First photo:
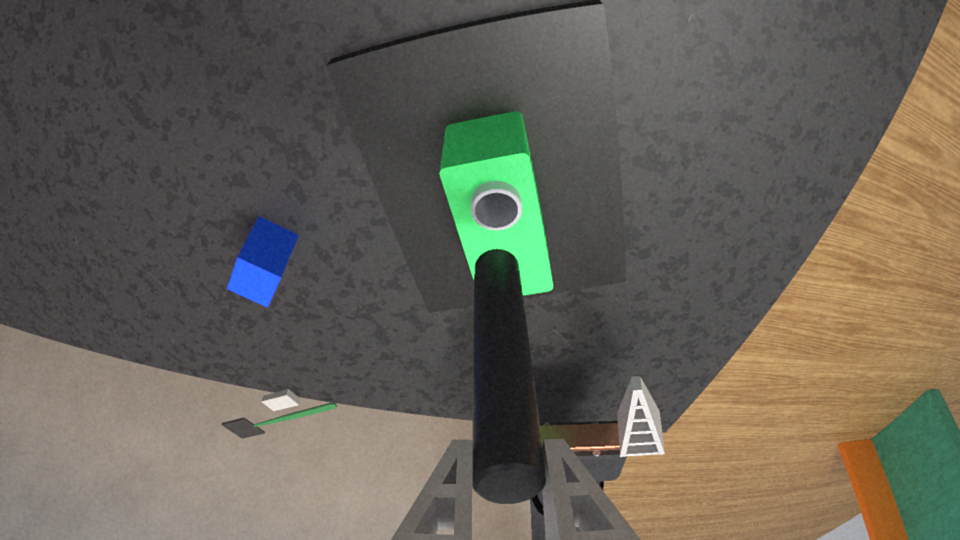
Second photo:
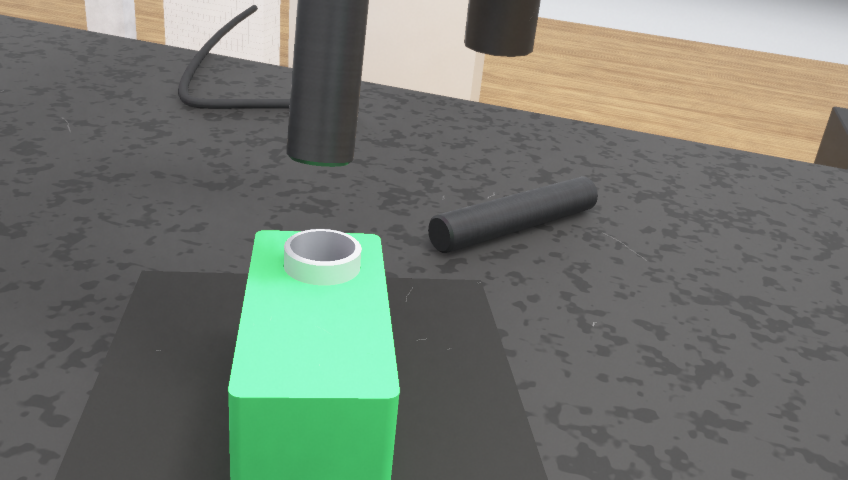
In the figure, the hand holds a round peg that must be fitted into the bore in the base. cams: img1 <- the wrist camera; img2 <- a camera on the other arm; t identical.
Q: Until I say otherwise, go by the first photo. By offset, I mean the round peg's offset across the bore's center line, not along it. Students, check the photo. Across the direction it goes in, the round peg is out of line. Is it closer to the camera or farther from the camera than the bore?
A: Farther

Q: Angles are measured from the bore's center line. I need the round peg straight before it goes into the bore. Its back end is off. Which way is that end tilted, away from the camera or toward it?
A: Toward the camera.

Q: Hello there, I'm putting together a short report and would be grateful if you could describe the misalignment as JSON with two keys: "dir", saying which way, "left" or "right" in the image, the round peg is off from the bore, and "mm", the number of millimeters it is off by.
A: {"dir": "left", "mm": 0.7}
